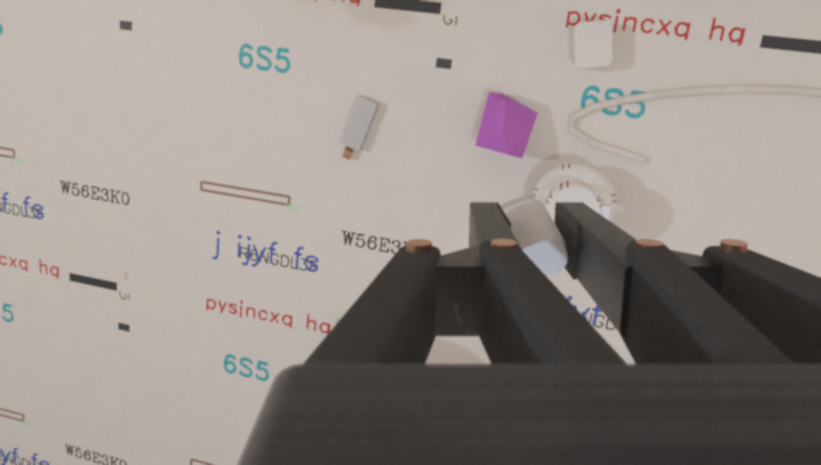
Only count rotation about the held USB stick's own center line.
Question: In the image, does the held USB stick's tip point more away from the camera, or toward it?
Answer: Away
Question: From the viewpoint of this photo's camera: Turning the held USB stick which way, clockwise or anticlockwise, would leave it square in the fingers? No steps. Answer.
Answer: Clockwise
